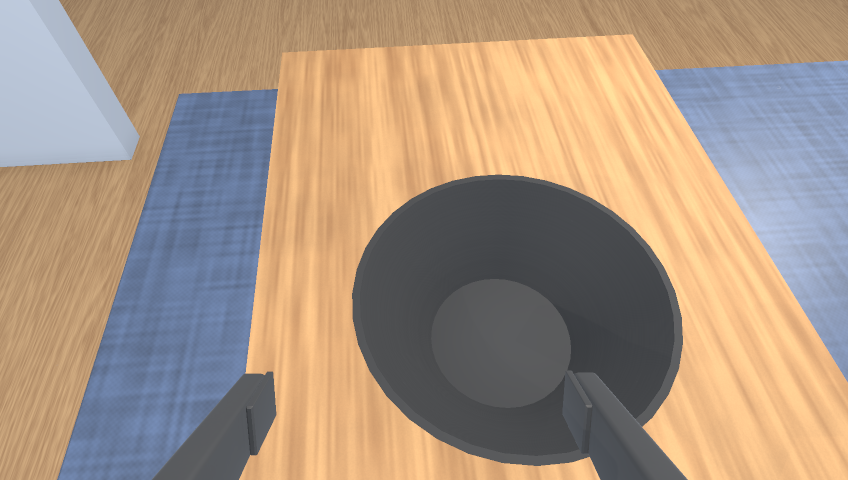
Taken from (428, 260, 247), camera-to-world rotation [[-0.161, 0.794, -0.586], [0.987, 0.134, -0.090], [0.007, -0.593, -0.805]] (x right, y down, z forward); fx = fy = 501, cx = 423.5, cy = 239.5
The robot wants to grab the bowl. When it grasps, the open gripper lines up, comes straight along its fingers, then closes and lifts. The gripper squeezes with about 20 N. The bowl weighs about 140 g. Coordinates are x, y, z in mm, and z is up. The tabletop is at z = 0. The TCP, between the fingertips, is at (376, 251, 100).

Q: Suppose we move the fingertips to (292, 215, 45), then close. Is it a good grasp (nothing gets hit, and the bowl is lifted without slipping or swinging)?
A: No.

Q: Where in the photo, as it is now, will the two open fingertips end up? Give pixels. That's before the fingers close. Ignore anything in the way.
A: (286, 252) and (462, 252)

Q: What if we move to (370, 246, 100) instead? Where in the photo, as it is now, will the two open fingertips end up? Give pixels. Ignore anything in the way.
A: (266, 371) and (547, 370)

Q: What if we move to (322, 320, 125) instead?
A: (528, 229) and (805, 229)
